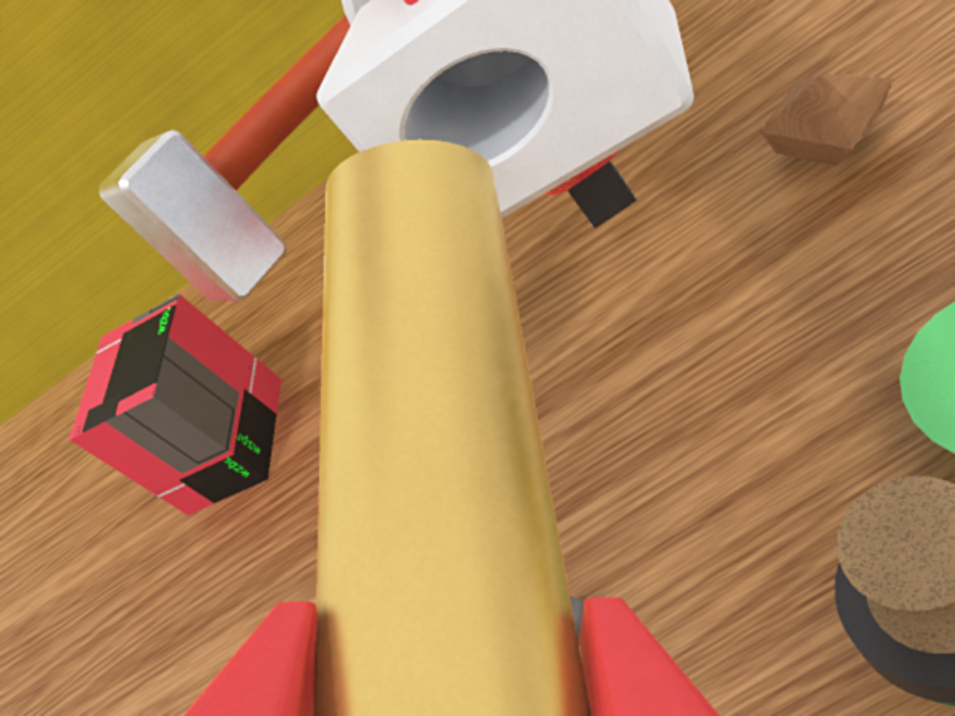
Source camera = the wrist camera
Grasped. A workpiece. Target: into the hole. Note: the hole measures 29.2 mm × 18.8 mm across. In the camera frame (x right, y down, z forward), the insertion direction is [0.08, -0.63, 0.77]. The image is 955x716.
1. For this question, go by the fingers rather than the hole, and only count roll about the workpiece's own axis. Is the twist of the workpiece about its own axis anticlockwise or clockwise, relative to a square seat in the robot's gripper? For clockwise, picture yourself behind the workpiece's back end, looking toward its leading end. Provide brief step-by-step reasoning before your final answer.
Across its leading end, its midline runs from [327, 193] to [492, 176]
Square in the fingers, that would run from [326, 189] to [492, 180]
So it's rolled about 3° anticlockwise
Answer: anticlockwise
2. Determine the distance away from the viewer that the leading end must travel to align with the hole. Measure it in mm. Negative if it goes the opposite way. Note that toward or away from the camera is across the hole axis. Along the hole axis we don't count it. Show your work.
Leading end at [410, 185], hole at [475, 114]
Gap along the axis ≈ 21.6 mm
Pushed straight in, it lands at [426, 126]
Its miss has a component of 23.5 px away from the viewer
Scale that way ≈ 5.13 px/mm
Offset = 23.5 / 5.13 = 4.6 mm
Answer: -4.6
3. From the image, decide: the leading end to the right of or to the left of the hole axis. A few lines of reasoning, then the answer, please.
Leading end at [410, 185], hole at [475, 114]
Gap along the axis ≈ 21.6 mm
Pushed straight in, it lands at [426, 126]
Its miss has a component of 44.7 px to the left
Scale that way ≈ 5.57 px/mm
Offset = 44.7 / 5.57 = 8.0 mm
Answer: left
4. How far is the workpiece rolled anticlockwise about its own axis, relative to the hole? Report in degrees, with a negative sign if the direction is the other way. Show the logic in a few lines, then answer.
Across its leading end, its midline runs from [327, 193] to [492, 176]
Matched to the hole, that would run from [347, 227] to [477, 139]
So it's rolled about 33° clockwise
Answer: -33
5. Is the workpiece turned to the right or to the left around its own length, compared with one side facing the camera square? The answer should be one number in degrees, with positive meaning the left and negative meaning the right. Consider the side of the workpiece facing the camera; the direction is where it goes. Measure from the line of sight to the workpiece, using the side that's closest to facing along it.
2
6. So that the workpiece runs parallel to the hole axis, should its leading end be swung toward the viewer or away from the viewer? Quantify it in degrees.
5° away
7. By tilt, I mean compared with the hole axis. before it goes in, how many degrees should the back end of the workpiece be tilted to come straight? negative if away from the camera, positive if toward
+5°
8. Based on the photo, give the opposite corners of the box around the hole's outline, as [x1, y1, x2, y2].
[404, 53, 548, 171]
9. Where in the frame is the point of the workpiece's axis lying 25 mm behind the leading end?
[418, 288]
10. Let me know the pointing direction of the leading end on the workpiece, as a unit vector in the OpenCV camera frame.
[-0.10, -0.73, 0.68]
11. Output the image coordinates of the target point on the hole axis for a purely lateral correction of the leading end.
[463, 172]
